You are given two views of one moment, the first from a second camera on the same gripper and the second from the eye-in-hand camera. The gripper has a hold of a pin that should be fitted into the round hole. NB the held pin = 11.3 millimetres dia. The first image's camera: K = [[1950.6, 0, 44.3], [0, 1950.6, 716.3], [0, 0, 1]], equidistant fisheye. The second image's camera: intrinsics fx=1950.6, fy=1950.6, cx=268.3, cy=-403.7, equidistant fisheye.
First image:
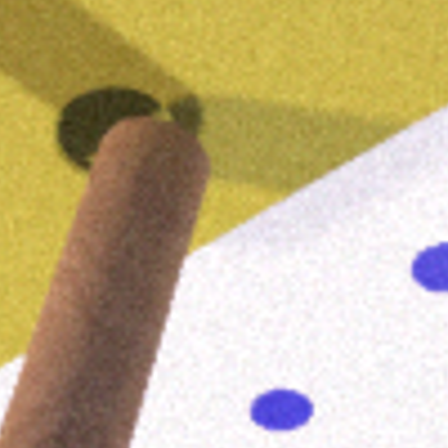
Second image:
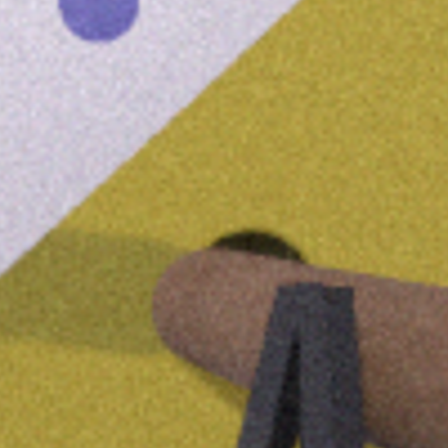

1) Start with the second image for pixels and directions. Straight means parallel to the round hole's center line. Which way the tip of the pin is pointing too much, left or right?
It points too much to the left.

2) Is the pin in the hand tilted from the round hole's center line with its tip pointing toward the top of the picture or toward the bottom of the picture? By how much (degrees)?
down, 1°

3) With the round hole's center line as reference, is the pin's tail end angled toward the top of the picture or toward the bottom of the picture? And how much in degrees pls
up, 1°

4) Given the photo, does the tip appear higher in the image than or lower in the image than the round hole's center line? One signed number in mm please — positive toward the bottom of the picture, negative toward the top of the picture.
1.0

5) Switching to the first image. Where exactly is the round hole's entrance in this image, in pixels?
[116, 136]

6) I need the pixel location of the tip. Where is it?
[154, 162]

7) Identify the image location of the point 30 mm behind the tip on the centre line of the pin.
[87, 370]

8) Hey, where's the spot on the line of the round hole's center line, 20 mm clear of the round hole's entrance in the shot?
[110, 267]

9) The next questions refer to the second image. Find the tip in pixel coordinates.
[211, 307]

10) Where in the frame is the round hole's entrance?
[250, 292]

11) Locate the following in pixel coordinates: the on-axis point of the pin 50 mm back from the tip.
[369, 355]

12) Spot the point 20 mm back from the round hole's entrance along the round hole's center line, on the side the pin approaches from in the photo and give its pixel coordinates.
[261, 309]

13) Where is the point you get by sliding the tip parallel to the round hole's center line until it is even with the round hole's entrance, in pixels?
[209, 302]

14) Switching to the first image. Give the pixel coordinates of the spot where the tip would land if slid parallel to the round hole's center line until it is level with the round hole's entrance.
[155, 130]

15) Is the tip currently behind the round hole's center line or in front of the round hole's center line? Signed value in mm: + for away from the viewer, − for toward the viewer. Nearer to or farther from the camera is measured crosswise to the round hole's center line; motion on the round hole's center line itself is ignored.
-0.9

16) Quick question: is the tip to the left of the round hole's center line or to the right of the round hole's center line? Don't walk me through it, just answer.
right

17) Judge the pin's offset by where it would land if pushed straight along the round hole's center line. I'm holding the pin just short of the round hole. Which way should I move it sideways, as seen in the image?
Left.
